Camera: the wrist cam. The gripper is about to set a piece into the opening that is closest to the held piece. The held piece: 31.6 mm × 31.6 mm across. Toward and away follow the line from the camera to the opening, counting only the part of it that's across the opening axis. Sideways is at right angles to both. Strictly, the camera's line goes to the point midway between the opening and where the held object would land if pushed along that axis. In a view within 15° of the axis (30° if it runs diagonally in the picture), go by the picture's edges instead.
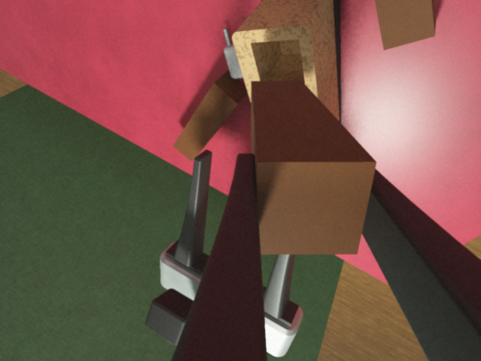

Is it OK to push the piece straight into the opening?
No. Swing the piece's rear end 10° to the left and 33° away from the viewer, pivoting on its tip. Roll it 11° anticlockwise, as seen from its rear end. Move the piece 12.0 mm to the left and 2.2 mm toward the viewer. Then push it straight in.
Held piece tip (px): (275, 106)
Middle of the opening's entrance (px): (278, 65)
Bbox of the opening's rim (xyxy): [250, 39, 305, 86]
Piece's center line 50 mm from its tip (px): (283, 130)
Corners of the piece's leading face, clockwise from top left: (251, 81), (301, 80), (297, 129), (250, 129)
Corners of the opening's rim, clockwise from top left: (250, 42), (298, 39), (305, 86), (261, 86)
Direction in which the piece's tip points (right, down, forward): [0.01, -0.46, 0.89]
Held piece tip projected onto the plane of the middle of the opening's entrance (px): (291, 76)
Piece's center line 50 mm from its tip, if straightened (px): (245, 160)
